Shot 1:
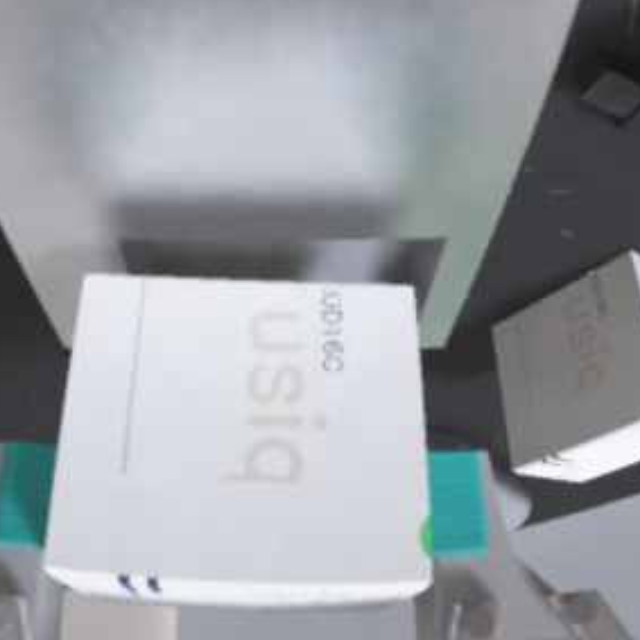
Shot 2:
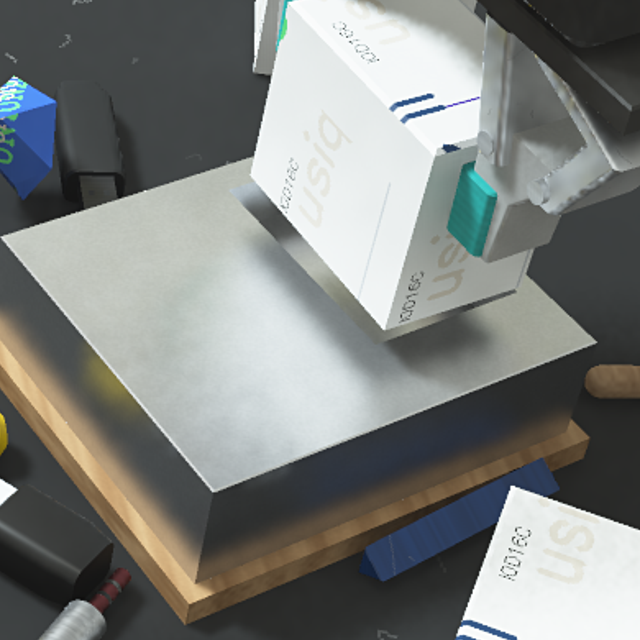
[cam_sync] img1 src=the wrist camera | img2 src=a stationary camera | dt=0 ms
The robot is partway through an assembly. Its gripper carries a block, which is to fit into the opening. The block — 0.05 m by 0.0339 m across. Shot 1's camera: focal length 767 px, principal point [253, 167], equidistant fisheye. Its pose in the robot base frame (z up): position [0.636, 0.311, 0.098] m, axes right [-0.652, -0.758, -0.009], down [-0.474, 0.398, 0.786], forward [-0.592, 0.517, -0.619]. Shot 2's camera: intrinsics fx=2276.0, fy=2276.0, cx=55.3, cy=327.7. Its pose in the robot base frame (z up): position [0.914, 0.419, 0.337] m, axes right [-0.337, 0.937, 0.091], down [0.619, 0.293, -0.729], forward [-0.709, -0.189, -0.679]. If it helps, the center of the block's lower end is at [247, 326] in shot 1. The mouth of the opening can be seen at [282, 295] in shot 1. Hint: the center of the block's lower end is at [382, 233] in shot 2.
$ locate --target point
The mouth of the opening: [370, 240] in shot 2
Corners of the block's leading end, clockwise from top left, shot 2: [255, 180], [380, 146], [513, 288], [384, 329]
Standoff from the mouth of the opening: 7.6 mm
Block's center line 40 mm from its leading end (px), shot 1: [238, 562]
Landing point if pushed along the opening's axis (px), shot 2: [375, 261]

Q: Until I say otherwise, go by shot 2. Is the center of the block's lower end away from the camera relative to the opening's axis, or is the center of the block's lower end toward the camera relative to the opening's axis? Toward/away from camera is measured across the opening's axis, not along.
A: Toward

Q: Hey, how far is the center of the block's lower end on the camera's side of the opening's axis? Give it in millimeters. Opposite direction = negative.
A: 6.3

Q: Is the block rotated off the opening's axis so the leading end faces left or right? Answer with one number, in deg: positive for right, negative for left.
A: -1

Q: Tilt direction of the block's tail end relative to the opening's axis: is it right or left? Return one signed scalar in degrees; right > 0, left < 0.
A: 1

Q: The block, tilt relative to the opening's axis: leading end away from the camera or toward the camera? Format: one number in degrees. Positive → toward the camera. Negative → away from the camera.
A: -1

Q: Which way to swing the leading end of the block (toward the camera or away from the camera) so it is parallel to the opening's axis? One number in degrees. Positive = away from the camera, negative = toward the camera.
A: -1
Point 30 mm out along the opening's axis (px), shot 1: [283, 458]
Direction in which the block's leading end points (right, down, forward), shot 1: [0.03, -0.79, 0.61]
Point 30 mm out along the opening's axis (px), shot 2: [398, 127]
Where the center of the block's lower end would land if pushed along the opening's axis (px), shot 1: [248, 287]

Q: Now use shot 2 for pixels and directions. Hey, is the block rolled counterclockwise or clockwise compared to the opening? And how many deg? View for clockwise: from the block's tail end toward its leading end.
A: Clockwise, 2 degrees

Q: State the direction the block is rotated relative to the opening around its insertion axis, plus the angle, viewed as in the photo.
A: clockwise, 2°

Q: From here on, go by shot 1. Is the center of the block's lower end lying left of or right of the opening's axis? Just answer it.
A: Left

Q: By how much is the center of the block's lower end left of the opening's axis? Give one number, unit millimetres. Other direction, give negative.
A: 5.9
